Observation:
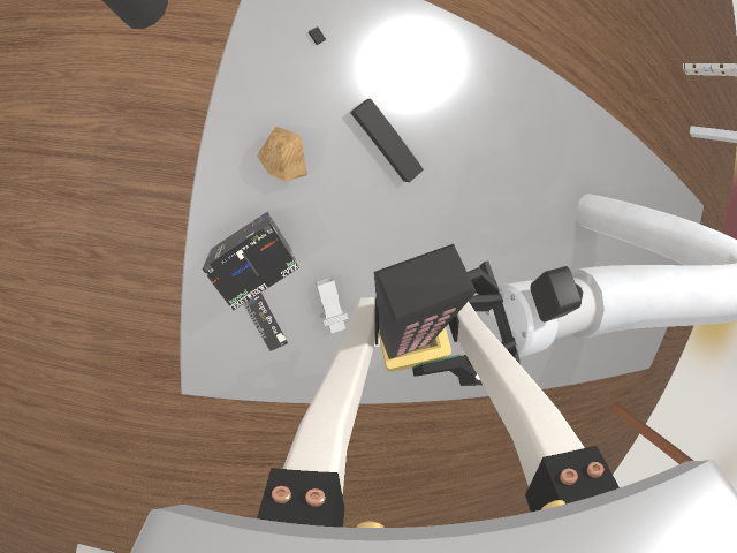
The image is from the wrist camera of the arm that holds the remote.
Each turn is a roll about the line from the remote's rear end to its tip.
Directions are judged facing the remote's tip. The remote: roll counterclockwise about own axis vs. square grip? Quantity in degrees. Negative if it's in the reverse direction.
-19
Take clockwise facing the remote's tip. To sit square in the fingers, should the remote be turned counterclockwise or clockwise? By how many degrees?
counterclockwise, 19°
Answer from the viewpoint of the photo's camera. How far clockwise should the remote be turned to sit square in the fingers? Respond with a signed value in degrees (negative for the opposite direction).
19
